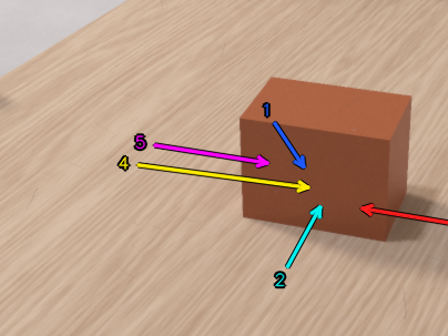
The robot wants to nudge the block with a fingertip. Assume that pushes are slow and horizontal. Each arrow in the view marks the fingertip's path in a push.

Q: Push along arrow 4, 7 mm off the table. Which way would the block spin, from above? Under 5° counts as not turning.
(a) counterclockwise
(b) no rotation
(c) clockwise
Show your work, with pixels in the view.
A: The push goes from (138, 165) to (307, 187).
In the view, it goes mostly right.
The center of mass is at (326, 157). Projected to the push's height, it's at (326, 189).
The push's line passes through the center of mass.
Pushing right, through the center of mass, slides it with almost no turn.
Answer: b
